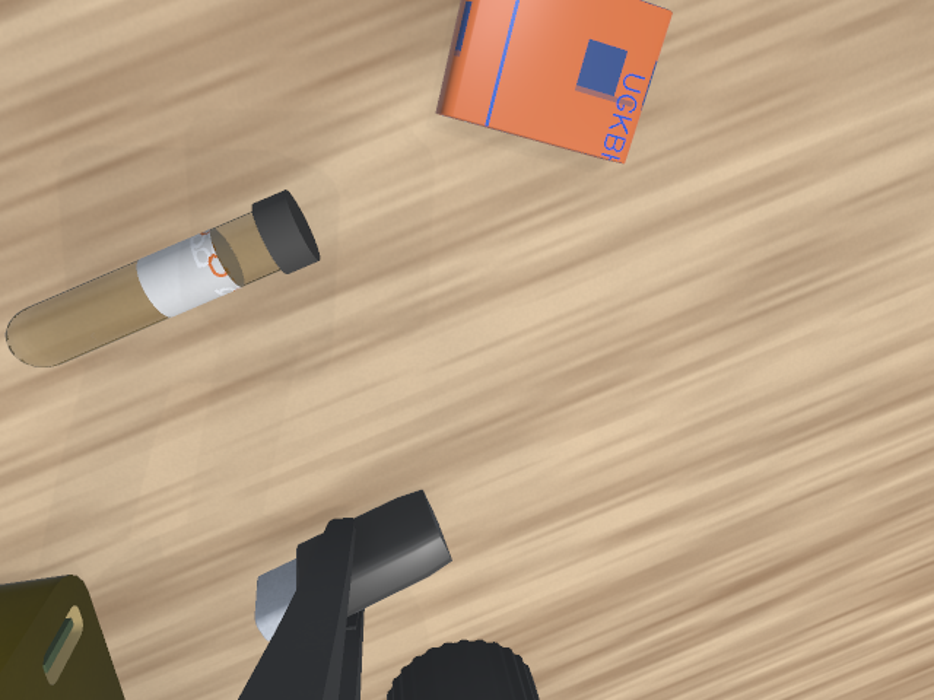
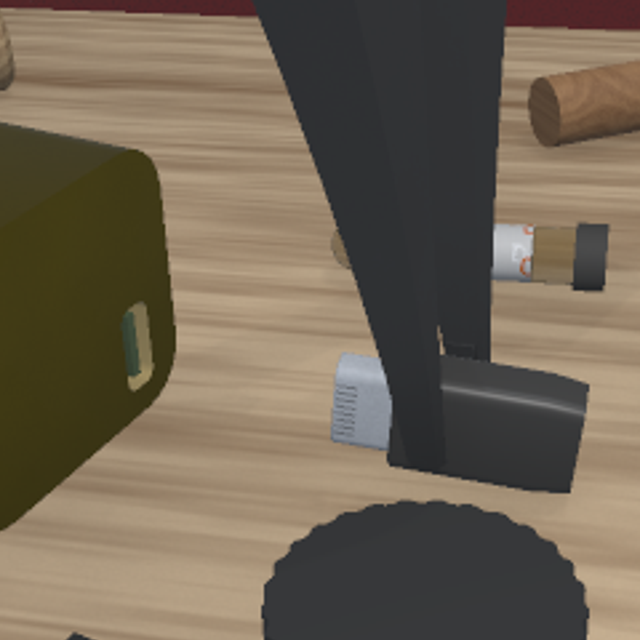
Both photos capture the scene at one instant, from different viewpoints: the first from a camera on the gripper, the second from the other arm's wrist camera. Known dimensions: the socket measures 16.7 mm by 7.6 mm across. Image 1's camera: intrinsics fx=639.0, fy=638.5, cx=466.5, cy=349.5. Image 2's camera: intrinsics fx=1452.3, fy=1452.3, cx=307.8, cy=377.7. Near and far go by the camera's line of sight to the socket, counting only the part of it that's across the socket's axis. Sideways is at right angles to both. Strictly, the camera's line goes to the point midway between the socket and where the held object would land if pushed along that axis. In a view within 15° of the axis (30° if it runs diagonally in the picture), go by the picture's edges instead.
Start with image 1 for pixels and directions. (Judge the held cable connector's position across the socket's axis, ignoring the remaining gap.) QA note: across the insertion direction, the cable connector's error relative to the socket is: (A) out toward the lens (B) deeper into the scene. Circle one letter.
A
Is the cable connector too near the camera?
Yes
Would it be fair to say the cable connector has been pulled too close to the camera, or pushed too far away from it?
pulled
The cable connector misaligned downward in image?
No
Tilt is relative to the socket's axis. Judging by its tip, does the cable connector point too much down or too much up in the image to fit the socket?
down
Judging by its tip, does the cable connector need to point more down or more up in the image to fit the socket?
up
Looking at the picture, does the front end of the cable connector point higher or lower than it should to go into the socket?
lower
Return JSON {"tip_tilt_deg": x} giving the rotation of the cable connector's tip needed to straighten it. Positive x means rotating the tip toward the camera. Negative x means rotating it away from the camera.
{"tip_tilt_deg": 7}
